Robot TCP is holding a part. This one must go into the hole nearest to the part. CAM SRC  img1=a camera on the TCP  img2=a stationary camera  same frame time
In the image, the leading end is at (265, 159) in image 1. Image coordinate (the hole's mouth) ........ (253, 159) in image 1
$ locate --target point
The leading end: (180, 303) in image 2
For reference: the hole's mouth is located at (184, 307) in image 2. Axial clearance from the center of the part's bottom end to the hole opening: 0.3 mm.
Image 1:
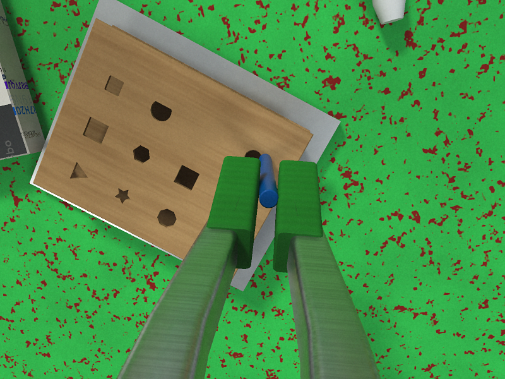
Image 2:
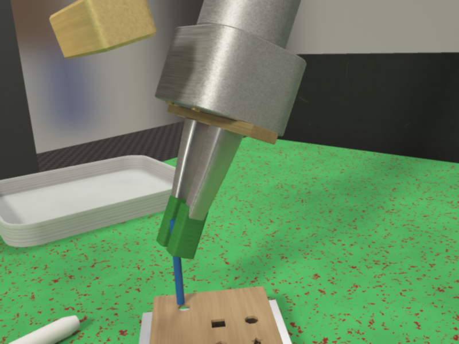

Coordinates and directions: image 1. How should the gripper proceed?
Swing the part's back end 3° to the left, pivoting on its leading end. Move the part 5 mm to the left. Then push it straight in.
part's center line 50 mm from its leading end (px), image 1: (268, 196)
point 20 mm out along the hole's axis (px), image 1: (249, 169)
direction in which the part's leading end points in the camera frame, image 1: [0.02, -0.26, 0.97]
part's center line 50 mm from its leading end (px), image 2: (173, 224)
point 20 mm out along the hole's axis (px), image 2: (181, 277)
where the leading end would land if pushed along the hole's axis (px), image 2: (180, 303)
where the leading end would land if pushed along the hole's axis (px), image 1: (265, 159)
